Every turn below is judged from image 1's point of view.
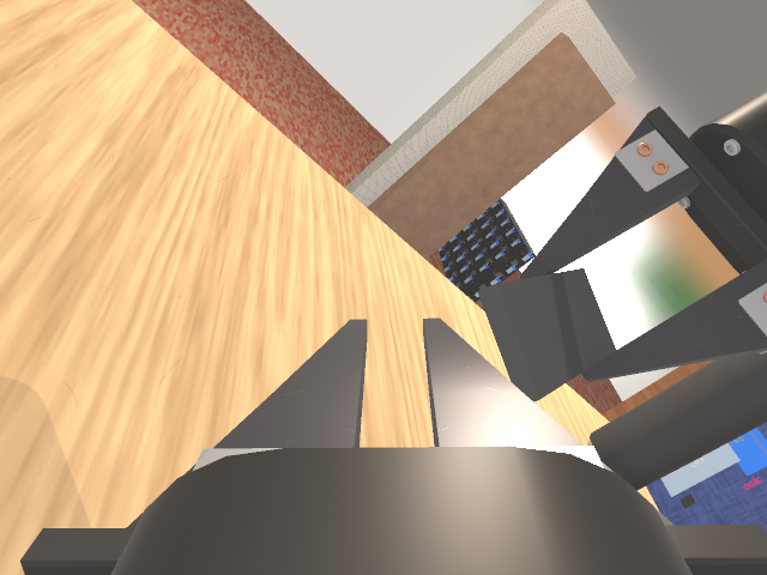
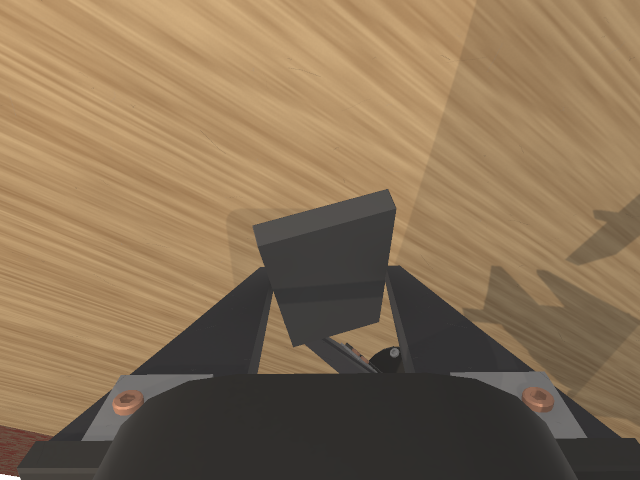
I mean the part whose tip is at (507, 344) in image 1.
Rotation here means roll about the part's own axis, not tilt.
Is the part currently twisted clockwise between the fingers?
Yes
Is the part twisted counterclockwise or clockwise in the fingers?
Clockwise
